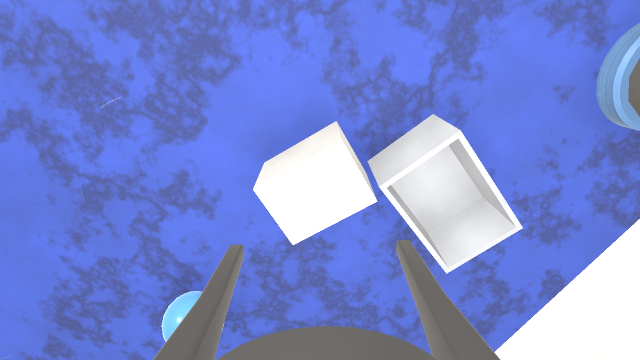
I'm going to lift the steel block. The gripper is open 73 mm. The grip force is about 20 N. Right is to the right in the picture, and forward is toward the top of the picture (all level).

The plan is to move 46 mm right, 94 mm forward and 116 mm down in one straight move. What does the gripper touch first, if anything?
Nothing
